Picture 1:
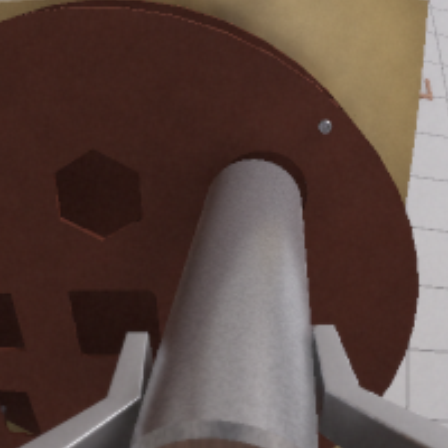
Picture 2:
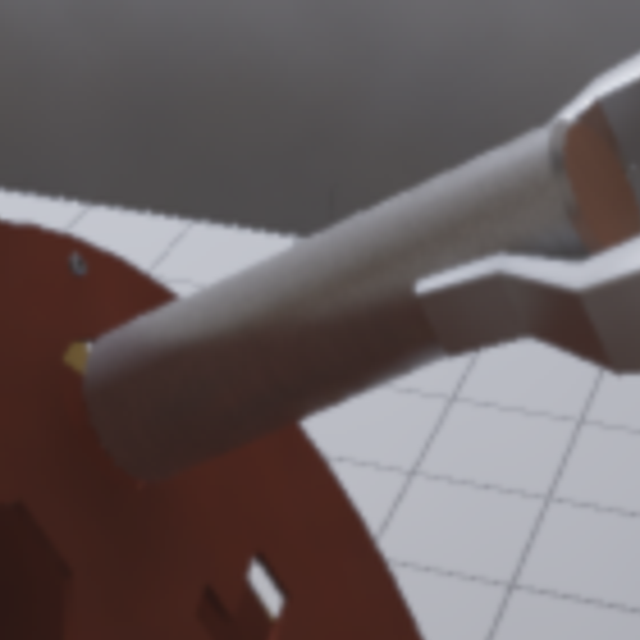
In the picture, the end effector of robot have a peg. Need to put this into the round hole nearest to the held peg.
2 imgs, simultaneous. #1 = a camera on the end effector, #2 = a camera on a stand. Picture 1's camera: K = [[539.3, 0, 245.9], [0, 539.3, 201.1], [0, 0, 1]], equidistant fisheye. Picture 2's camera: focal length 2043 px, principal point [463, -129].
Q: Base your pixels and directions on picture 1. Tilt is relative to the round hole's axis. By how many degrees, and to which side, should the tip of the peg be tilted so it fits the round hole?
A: 6° to the left
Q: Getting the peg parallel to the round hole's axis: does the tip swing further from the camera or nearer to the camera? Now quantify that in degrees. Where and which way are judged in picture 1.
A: nearer, 3 degrees
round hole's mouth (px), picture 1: [261, 194]
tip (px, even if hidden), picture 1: [254, 202]
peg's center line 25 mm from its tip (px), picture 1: [250, 238]
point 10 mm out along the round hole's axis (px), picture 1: [264, 207]
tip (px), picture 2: [129, 409]
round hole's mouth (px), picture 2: [110, 411]
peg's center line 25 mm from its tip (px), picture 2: [230, 363]
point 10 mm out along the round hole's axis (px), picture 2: [152, 391]
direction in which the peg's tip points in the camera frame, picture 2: [-0.82, 0.44, 0.36]
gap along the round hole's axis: 5.5 mm
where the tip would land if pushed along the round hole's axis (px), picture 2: [107, 420]
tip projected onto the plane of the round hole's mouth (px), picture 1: [253, 194]
